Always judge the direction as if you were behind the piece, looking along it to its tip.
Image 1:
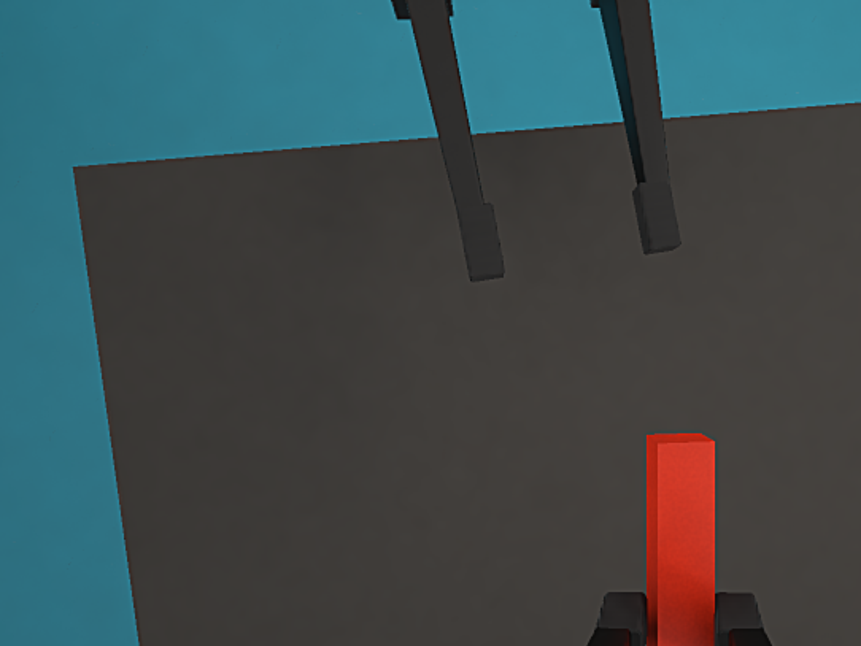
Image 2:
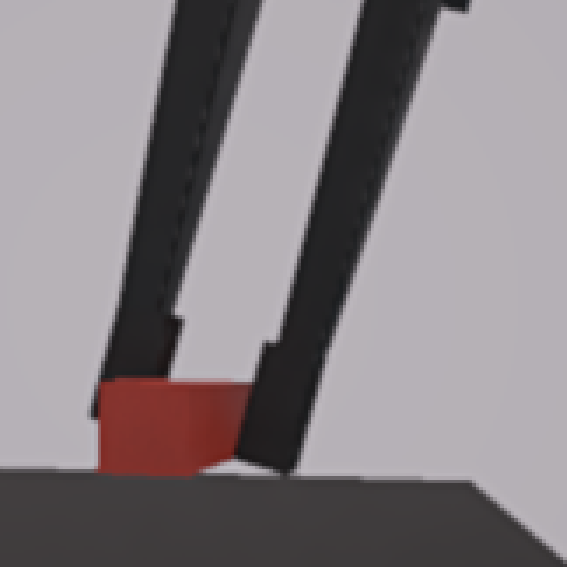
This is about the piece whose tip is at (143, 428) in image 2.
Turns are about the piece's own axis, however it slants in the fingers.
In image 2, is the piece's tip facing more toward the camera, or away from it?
Toward
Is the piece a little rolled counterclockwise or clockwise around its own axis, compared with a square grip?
Clockwise
